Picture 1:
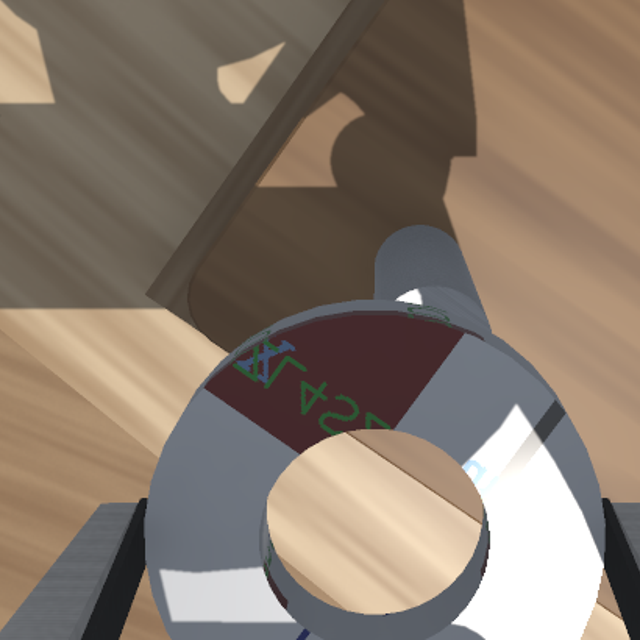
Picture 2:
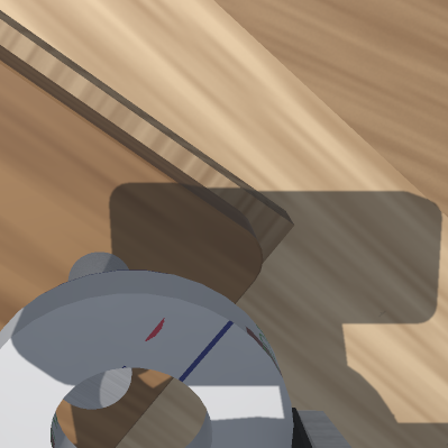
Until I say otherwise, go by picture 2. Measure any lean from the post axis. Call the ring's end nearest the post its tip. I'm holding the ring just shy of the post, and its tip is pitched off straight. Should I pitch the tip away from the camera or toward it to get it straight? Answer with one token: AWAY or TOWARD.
AWAY
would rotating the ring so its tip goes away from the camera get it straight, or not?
yes
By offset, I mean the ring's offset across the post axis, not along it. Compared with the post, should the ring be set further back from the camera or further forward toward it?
Further back
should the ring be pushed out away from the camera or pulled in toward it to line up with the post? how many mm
pushed out away from the camera, 10.9 mm
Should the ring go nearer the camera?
No
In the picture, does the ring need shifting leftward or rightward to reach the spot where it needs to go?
It needs shifting leftward.
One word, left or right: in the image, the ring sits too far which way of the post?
right
